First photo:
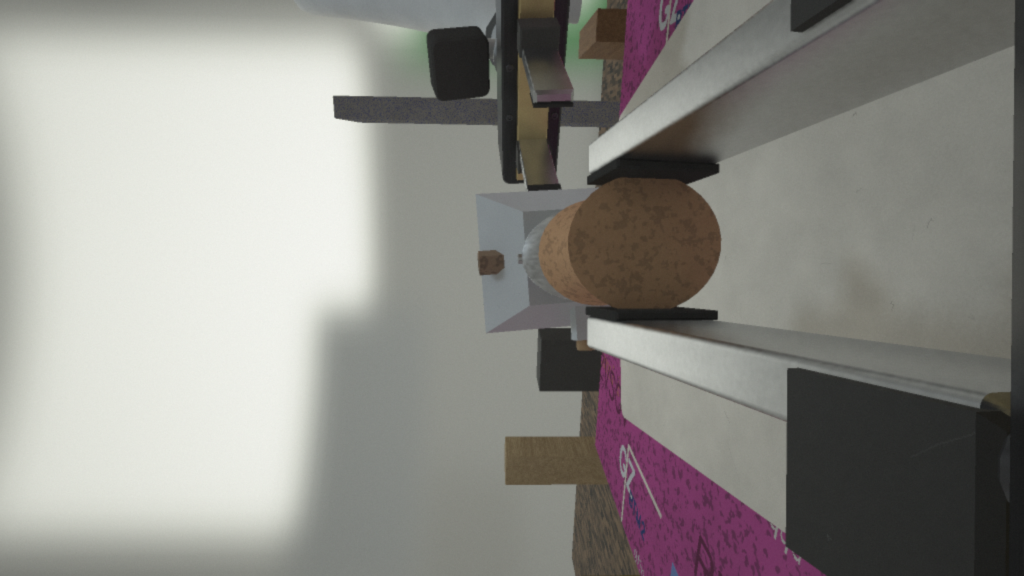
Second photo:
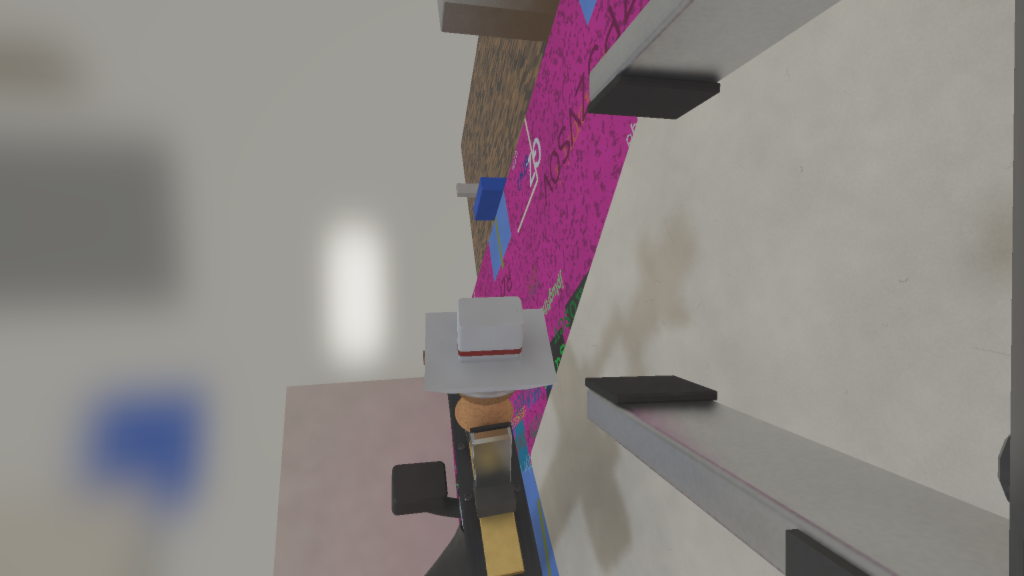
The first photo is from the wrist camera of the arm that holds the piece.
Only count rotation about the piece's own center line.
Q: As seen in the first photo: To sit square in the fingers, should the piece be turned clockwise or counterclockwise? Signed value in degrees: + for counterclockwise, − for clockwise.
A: -4.7

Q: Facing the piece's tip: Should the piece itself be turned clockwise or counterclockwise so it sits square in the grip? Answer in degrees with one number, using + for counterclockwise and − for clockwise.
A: 4.7

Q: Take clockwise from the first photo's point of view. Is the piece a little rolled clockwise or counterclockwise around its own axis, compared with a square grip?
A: Counterclockwise

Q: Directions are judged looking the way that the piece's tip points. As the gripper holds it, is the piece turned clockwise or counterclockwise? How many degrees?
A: 4.7° counterclockwise
